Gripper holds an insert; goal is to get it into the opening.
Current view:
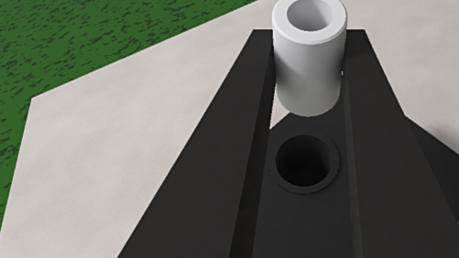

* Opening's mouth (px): (303, 159)
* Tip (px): (308, 89)
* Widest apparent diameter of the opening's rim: 57 px
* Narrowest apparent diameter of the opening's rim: 52 px
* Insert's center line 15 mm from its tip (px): (309, 53)
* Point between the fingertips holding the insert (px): (309, 50)
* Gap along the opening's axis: 39 mm
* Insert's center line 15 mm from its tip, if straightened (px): (309, 52)
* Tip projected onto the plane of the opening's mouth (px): (306, 159)
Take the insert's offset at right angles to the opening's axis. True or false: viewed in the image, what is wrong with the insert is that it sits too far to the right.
True
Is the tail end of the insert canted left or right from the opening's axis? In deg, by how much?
0 degrees
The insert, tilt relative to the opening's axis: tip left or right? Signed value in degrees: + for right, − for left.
0
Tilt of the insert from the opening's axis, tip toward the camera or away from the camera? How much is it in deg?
0 degrees
